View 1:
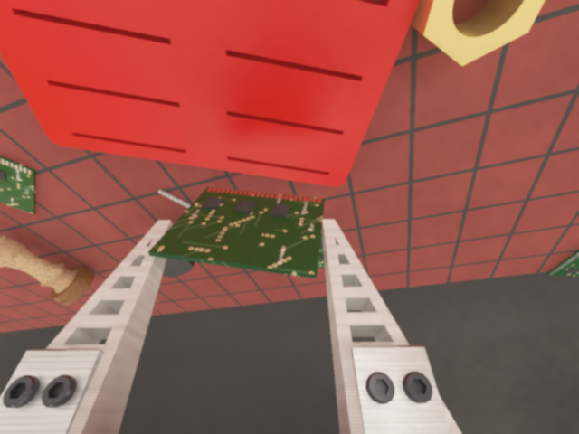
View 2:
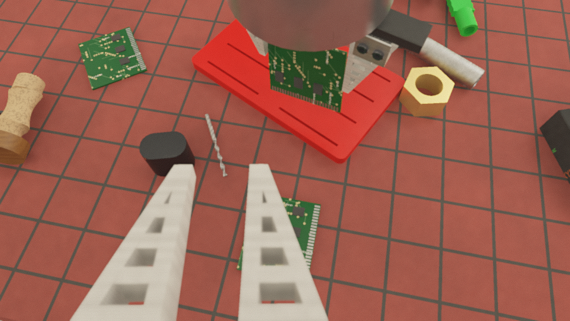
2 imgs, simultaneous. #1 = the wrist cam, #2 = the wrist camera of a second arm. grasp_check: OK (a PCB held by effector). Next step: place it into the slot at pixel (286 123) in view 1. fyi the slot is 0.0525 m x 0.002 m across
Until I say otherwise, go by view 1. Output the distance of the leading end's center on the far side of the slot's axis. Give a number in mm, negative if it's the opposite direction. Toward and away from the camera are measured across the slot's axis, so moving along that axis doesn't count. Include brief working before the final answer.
View 1: leading end at (264, 194), slot at (286, 123)
View 2: leading end at (304, 100), slot at (326, 104)
Let g be the gap along the axis, d the offset away from view 1's camera, and s the offset to the right in view 1
s ≈ -5.7 mm
In view 1 it looks 29.8 mm out along the axis: 0.46 g + 0.89 d + 0.04 s = 29.8
In view 2 it looks 1.1 mm out along the axis: 0.58 g - 0.72 d - 0.38 s = 1.1
Solving: g = 24.4 mm, d = 21.1 mm
Answer: 21.1
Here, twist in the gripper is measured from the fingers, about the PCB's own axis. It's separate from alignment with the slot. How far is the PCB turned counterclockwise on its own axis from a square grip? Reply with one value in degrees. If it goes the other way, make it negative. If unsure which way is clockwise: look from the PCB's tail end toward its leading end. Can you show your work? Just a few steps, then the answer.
Across its leading end, its midline runs from (209, 188) to (323, 199)
Square in the fingers, that would run from (209, 189) to (323, 198)
So it's rolled about 1° clockwise
Answer: -1
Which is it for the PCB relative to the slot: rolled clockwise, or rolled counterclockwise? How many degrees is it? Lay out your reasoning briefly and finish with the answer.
Across its leading end, its midline runs from (209, 188) to (323, 199)
Matched to the slot, that would run from (208, 180) to (321, 208)
So it's rolled about 9° counterclockwise
Answer: 9 degrees counterclockwise
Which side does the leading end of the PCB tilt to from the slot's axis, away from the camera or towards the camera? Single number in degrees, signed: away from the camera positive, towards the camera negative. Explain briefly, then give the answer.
Leading end at (264, 194)
30 mm back along its center line: (243, 235)
If it were straight, that would be at (256, 250)
The difference has a component of 10.5 px towards the camera
At about 1.72 px/mm, that's 10.5 / 1.72 = 6.1 mm
Its tail end leans asin(6.1 / 30) = 12° that way, so its leading end points away from the camera
Answer: 12
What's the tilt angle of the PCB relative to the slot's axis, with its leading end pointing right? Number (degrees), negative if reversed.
9
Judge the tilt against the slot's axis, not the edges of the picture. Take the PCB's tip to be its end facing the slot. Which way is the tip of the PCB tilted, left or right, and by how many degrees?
Right, 9 degrees
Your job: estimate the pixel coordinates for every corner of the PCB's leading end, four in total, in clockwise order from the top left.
(209, 186), (323, 198), (323, 201), (209, 190)
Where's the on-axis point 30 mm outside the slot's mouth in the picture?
(282, 163)
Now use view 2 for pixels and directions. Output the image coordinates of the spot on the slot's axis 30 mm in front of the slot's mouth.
(329, 78)
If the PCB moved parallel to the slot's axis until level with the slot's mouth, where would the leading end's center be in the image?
(303, 120)
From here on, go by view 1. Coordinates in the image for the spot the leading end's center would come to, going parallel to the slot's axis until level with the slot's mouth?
(269, 161)
